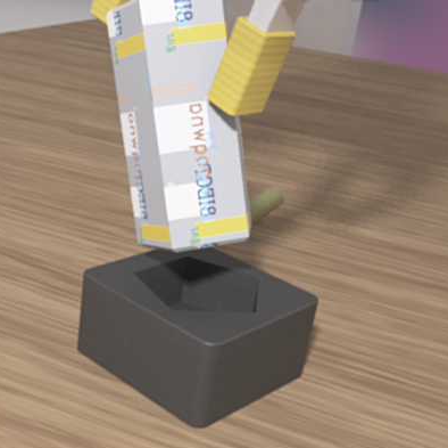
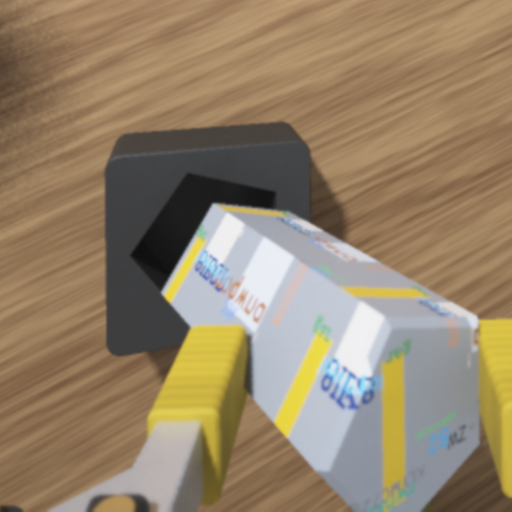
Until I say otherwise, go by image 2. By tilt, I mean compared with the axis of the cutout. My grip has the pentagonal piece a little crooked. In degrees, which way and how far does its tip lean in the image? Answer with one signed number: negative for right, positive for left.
19.6°
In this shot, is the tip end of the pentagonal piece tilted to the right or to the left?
It's tilted to the left.
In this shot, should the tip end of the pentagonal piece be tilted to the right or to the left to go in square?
It should be tilted to the right.
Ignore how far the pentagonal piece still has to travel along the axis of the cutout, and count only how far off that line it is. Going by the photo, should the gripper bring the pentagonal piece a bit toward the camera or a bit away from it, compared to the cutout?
A bit toward the camera, 2.2 mm.
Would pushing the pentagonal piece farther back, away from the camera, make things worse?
Yes
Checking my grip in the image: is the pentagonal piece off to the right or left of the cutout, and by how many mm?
Right, 4.0 mm
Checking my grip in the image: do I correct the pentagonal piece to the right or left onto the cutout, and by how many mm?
Left, 4.0 mm
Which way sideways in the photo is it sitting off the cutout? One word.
right
